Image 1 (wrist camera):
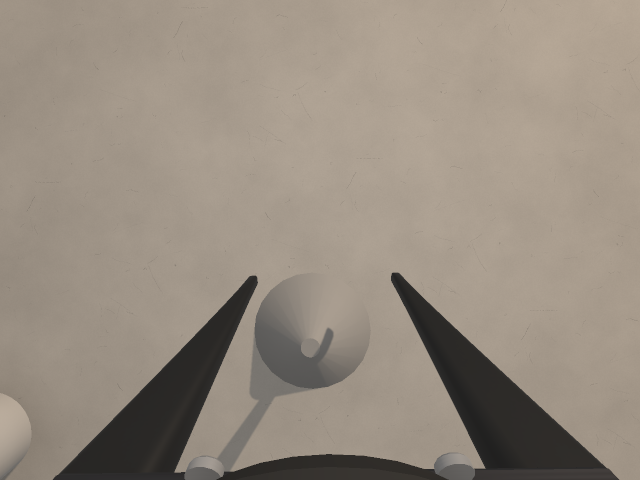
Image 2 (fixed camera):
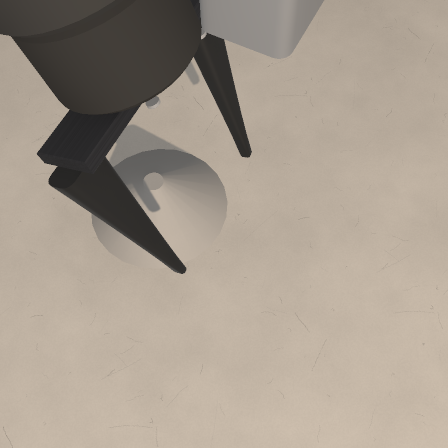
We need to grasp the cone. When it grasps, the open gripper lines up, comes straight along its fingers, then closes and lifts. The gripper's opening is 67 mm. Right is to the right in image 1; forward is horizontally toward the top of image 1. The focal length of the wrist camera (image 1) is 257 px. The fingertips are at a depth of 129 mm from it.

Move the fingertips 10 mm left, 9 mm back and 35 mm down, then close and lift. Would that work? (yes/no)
no

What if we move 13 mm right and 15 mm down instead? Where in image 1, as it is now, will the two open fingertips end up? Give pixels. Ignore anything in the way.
[288, 275] and [408, 272]

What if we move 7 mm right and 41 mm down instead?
[283, 269] and [385, 267]

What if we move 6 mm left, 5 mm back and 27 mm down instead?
[259, 281] and [369, 279]

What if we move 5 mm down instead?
[259, 278] and [388, 275]
